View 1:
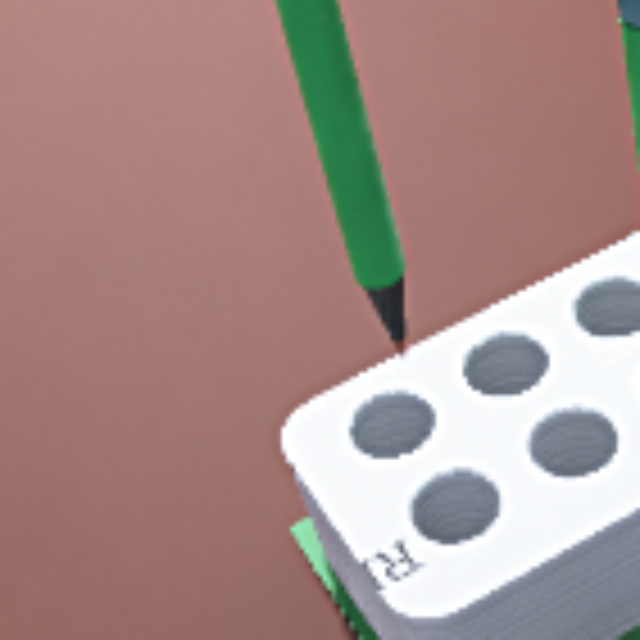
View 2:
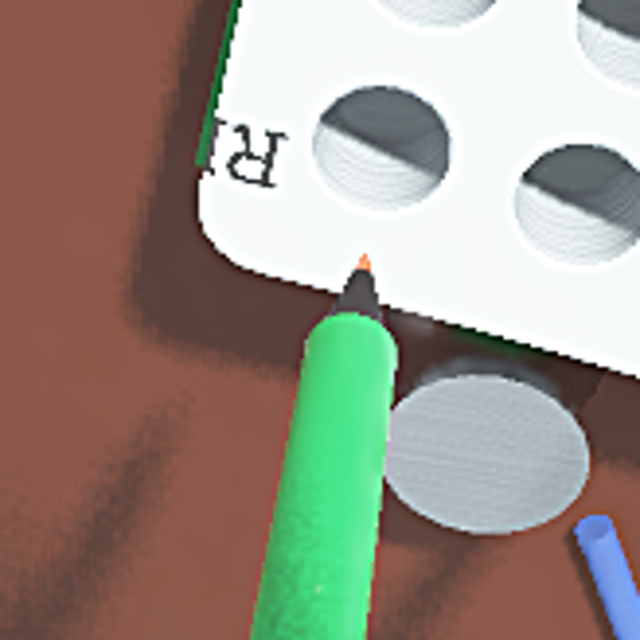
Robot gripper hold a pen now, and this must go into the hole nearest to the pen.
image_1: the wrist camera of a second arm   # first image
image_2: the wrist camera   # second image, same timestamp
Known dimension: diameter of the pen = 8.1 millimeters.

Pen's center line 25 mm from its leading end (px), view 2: [345, 386]
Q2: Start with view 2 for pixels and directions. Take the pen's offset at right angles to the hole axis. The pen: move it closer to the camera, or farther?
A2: Farther
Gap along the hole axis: 34 mm
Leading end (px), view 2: [365, 257]
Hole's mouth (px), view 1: [455, 505]
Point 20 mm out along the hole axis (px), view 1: [433, 428]
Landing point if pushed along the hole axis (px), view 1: [443, 495]
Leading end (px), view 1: [404, 358]
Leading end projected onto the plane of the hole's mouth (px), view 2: [384, 125]
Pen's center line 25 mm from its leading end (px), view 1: [371, 241]
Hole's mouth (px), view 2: [381, 151]
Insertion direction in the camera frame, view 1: [0.10, 0.63, 0.77]
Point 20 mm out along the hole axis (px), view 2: [370, 225]
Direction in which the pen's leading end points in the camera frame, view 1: [0.10, 0.63, 0.77]
